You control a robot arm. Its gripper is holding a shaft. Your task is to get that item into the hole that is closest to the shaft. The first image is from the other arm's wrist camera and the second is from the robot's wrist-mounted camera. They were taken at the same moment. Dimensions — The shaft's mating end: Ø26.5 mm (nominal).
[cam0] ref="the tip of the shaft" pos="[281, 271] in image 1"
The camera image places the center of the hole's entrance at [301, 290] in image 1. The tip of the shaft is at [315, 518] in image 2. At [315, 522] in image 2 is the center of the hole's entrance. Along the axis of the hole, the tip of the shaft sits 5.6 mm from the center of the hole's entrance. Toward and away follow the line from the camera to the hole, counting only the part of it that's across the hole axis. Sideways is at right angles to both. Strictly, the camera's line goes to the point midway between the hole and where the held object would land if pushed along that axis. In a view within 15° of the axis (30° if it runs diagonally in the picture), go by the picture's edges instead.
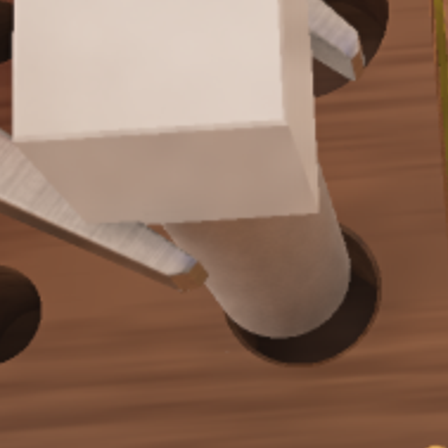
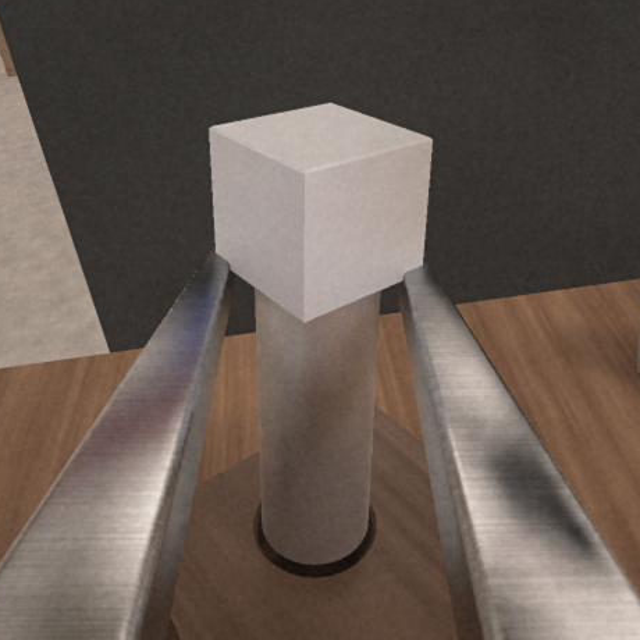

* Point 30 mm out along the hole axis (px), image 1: [274, 238]
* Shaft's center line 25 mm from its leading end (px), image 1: [259, 228]
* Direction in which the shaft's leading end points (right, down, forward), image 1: [-0.03, 0.22, 0.97]
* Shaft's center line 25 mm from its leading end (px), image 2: [316, 440]
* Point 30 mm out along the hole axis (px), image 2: [316, 433]
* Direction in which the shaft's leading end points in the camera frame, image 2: [-0.03, 0.91, 0.41]
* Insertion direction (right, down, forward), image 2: [-0.03, 0.90, 0.44]
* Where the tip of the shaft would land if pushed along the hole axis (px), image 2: [315, 534]
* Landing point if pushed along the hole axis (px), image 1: [286, 280]
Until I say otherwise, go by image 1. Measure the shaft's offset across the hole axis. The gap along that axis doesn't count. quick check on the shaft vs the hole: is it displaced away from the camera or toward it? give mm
away from the camera, 3 mm
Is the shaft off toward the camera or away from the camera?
away from the camera
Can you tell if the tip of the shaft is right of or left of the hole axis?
Left
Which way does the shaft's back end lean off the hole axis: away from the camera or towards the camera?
Towards
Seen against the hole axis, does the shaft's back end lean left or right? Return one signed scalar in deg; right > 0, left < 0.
1
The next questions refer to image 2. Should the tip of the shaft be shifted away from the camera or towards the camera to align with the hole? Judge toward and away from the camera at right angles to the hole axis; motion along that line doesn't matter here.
Away
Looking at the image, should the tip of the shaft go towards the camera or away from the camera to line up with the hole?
Away
